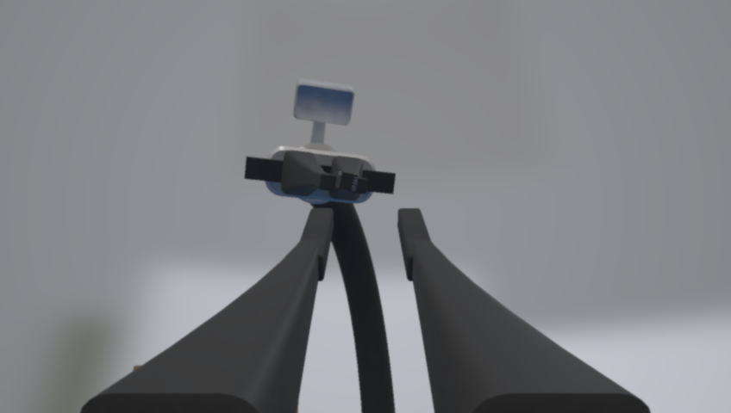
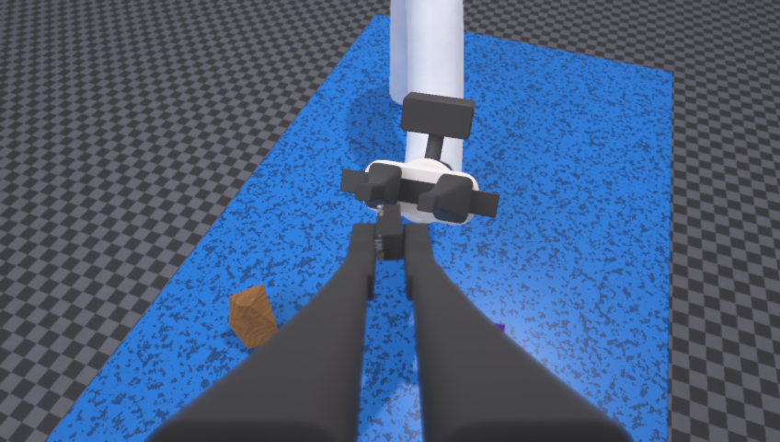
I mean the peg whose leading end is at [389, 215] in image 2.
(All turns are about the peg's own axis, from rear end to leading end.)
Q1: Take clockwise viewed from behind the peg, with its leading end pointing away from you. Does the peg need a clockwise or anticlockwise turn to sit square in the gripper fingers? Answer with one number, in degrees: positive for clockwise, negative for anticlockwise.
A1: 5

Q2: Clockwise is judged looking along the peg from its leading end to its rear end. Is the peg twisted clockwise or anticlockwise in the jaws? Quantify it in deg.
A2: clockwise, 5 degrees
